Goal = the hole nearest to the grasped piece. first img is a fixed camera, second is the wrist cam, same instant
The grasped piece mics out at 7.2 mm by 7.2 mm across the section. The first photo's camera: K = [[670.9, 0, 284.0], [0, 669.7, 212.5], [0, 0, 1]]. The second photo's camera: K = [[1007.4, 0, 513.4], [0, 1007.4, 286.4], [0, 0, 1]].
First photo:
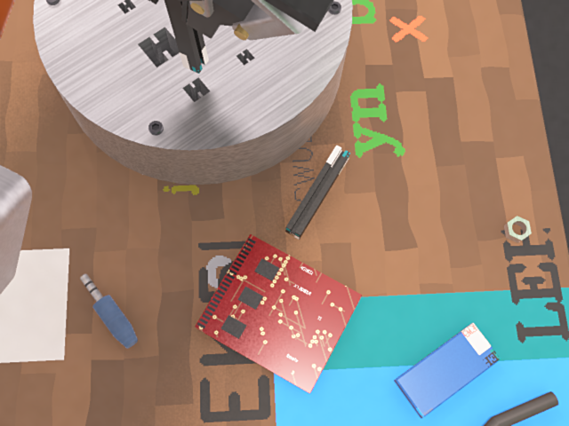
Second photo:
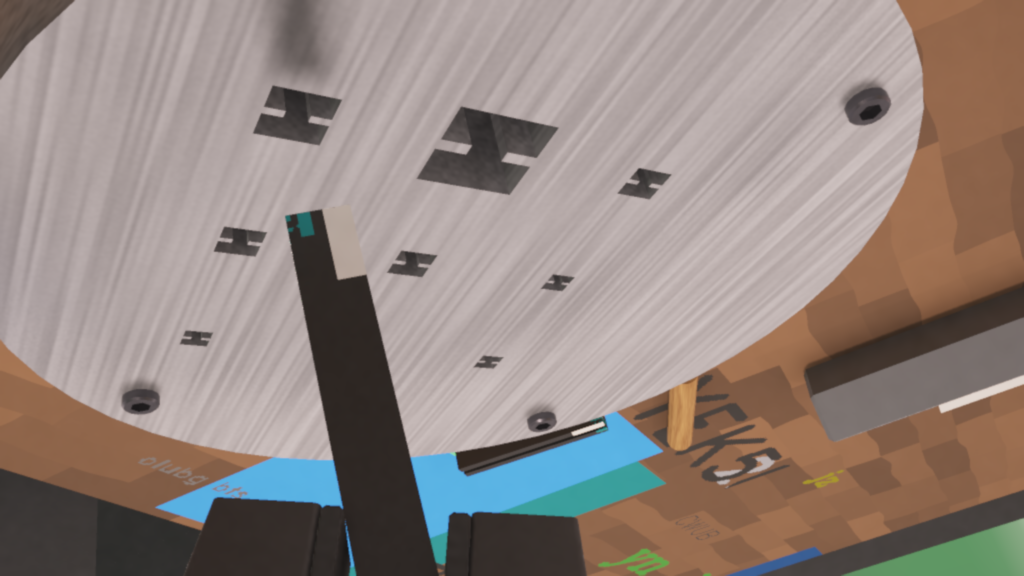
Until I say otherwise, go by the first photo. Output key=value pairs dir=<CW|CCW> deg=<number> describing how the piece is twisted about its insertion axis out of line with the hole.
dir=CCW deg=23.2
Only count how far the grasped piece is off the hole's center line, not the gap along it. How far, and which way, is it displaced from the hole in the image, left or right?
1.9 mm right
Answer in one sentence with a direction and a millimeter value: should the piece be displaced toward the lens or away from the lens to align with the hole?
It should be displaced 3.9 mm toward the lens.
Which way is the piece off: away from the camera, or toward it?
away
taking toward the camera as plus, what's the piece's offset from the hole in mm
-3.9 mm
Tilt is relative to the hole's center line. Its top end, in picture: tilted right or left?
left
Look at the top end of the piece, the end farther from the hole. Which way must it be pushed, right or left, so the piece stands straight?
Right
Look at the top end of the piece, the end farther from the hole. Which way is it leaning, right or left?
Left
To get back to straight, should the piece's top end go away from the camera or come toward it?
Toward
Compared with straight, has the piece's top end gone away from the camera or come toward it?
Away
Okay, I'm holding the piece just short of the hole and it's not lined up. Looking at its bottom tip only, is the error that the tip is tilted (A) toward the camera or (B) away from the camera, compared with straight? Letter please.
A
